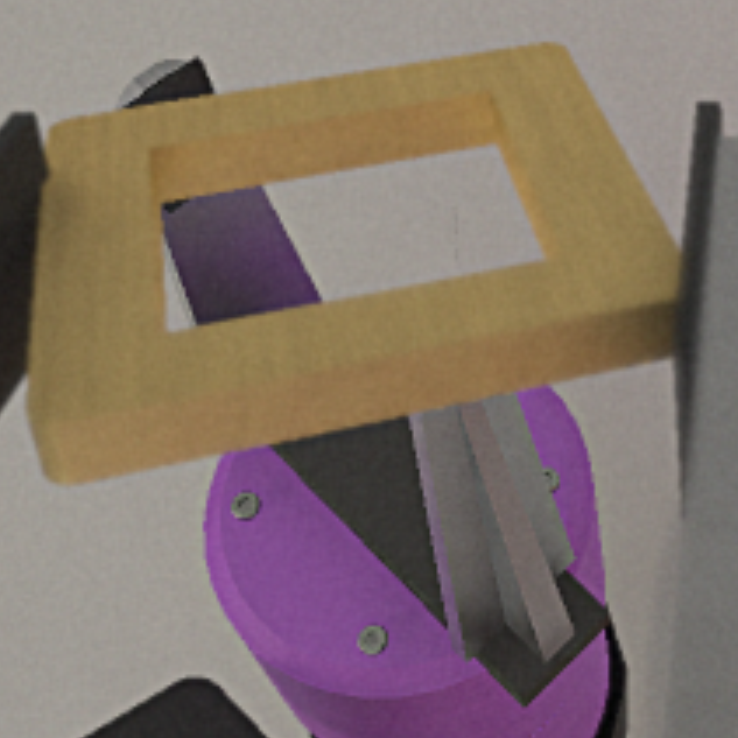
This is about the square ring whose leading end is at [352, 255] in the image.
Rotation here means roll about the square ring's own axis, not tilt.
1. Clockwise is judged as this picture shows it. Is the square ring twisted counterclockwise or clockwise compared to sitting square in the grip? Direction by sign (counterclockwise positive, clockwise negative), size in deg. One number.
19
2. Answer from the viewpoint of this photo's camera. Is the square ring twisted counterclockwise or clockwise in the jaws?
counterclockwise
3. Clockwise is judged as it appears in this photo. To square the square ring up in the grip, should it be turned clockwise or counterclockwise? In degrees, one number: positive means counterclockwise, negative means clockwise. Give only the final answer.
-19
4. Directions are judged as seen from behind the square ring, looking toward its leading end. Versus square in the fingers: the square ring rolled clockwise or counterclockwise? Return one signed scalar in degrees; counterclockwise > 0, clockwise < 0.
19
